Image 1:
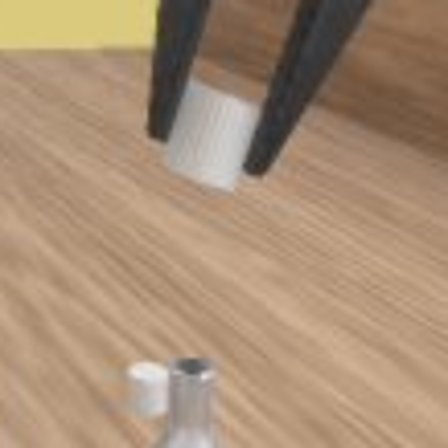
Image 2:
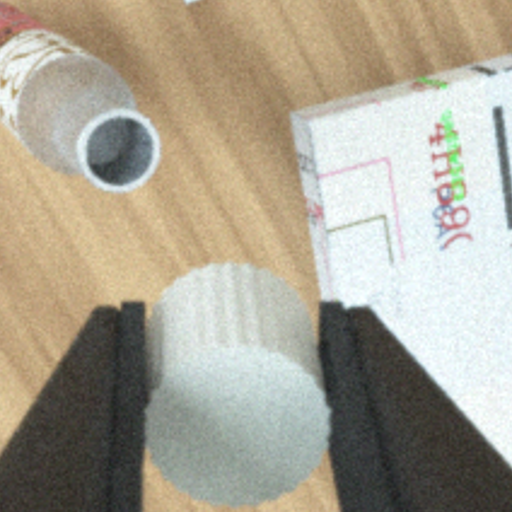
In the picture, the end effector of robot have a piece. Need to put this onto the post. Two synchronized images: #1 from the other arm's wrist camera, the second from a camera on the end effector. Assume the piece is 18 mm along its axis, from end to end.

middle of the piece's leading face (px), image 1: [198, 175]
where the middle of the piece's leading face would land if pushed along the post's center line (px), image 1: [189, 346]
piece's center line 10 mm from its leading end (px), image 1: [212, 131]
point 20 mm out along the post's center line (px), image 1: [196, 287]
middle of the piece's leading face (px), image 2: [229, 337]
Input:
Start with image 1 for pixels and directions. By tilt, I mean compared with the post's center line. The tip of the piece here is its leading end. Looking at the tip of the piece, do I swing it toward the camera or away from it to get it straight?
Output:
Away
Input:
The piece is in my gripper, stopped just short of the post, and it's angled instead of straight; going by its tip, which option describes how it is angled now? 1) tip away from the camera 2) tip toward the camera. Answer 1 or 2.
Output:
2
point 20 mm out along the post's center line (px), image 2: [160, 185]
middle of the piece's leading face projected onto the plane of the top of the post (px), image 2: [129, 235]
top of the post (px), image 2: [119, 151]
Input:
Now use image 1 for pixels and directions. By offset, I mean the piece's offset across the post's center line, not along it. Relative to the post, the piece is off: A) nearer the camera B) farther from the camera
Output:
B
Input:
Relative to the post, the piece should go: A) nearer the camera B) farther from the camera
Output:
A
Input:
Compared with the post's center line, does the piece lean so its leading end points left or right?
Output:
left
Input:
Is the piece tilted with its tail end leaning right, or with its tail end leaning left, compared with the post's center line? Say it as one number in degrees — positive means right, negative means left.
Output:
16
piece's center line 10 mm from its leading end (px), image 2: [233, 385]
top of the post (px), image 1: [191, 366]
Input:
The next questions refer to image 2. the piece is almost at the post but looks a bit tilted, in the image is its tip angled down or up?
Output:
its tip is angled up.
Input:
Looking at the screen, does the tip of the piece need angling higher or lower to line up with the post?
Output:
Lower
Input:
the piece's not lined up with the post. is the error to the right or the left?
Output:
to the right
